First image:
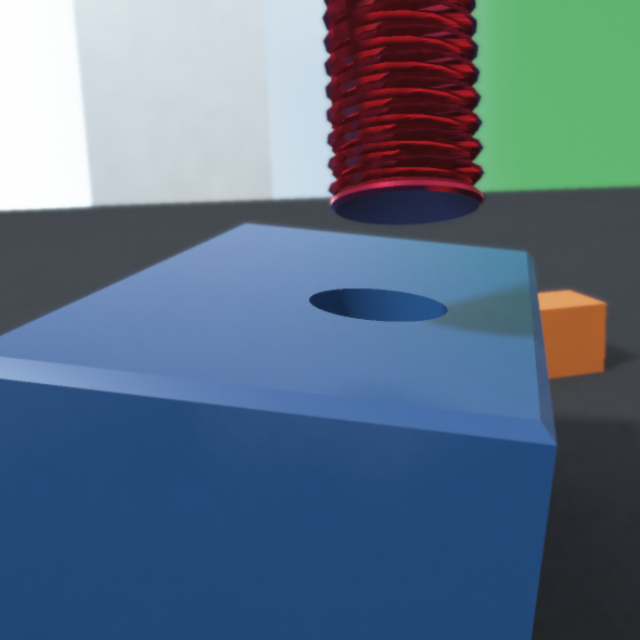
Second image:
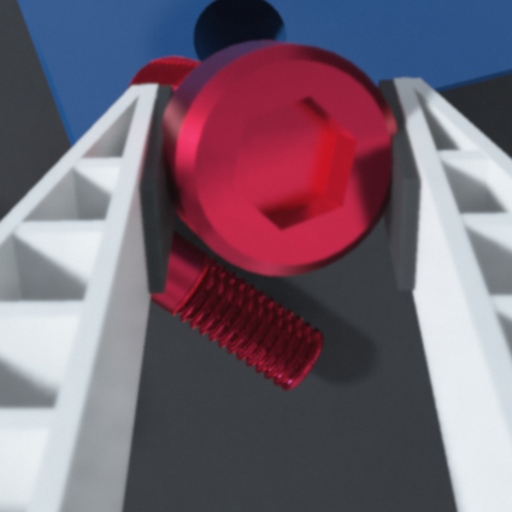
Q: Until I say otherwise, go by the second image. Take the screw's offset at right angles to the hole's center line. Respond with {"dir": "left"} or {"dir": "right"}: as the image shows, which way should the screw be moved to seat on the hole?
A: {"dir": "right"}

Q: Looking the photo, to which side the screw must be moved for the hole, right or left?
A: Right

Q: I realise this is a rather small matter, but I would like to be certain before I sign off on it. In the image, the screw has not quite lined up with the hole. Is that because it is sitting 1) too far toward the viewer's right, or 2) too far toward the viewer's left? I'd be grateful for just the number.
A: 2

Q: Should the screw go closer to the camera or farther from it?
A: Closer

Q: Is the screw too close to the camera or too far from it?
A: Too far

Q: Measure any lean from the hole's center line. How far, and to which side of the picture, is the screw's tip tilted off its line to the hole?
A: 14° to the left

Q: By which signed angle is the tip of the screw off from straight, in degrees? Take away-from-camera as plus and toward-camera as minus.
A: +17°

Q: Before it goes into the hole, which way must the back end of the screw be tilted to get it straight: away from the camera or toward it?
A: The back end must be tilted 17° away from the camera.
